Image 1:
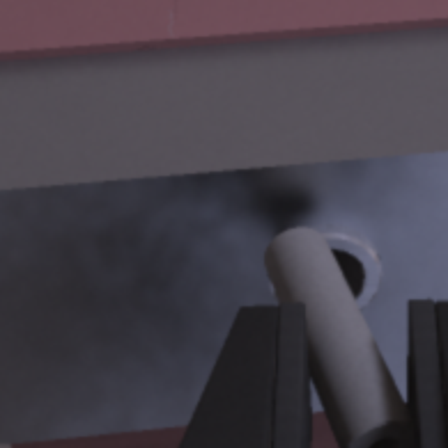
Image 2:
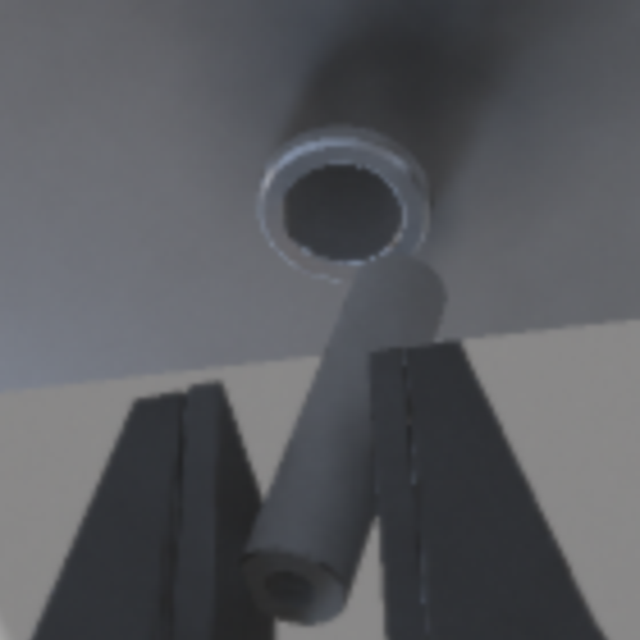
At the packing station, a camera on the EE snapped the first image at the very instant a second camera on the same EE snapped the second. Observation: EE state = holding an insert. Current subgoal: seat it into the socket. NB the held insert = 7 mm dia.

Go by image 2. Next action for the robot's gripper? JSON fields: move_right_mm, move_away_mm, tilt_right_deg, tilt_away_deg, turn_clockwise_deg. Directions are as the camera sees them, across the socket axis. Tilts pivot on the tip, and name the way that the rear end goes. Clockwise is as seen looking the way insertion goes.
{"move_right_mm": -4.7, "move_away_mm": -4.5, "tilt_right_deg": 10, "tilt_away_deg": -2, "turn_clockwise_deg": 0}
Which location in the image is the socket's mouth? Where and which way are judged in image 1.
[326, 281]
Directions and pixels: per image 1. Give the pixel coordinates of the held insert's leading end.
[296, 254]
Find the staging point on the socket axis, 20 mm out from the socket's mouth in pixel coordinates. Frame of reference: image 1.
[348, 408]
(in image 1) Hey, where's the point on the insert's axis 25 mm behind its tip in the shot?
[368, 417]
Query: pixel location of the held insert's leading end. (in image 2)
[400, 291]
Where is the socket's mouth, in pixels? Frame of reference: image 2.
[342, 215]
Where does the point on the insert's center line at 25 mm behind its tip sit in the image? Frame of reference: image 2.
[309, 538]
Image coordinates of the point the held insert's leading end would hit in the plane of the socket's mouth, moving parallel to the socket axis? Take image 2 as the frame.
[401, 272]
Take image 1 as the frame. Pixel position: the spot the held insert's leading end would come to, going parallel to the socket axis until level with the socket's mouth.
[294, 242]
